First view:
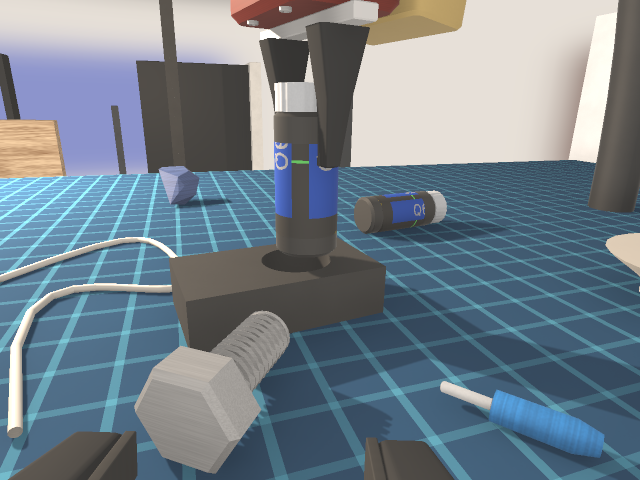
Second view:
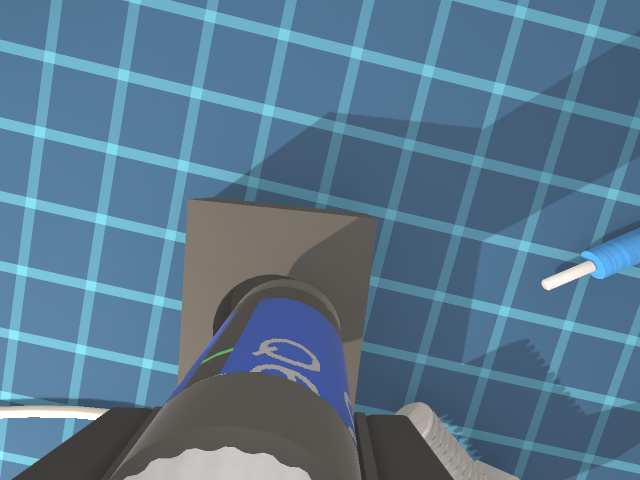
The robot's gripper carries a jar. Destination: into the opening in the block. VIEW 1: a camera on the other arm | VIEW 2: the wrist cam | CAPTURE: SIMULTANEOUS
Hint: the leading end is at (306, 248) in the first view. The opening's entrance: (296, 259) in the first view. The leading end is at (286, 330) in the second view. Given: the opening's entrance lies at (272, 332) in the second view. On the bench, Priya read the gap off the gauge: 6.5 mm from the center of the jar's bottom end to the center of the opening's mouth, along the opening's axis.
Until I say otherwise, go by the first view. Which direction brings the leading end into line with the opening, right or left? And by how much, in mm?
Left, 5 mm

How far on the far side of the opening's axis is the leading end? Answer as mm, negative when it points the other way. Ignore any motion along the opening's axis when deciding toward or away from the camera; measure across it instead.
-2

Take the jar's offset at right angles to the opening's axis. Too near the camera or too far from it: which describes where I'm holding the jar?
Too near the camera.

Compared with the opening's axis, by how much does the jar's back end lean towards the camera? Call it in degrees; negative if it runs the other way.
0

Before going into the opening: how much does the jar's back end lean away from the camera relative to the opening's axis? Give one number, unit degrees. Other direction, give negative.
0
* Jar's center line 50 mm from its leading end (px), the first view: (306, 148)
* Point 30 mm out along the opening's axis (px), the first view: (296, 202)
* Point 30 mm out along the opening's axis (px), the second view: (255, 385)
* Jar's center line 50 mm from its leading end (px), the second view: (253, 458)
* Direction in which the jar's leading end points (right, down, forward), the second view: [0.00, -0.13, 0.99]
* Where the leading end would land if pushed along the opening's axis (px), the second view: (287, 321)
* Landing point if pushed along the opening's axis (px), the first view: (306, 260)

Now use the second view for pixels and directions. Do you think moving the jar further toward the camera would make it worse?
Yes
